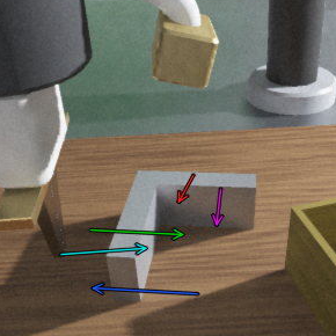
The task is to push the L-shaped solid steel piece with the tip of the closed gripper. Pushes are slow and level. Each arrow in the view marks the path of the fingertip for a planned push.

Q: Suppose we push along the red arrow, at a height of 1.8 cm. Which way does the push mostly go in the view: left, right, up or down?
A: down

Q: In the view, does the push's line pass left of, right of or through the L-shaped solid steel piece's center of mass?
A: Through it

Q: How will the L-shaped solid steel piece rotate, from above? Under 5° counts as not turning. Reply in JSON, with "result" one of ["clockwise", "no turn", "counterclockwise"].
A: {"result": "no turn"}
